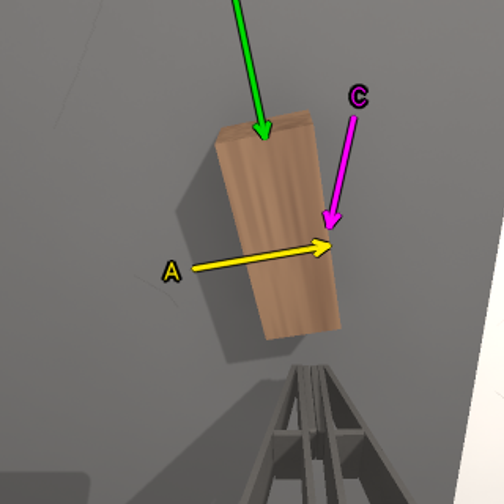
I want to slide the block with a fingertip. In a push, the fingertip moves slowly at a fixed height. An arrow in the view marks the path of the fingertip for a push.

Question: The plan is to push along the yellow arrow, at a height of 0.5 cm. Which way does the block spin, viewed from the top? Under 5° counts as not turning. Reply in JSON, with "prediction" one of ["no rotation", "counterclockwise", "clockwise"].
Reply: {"prediction": "counterclockwise"}
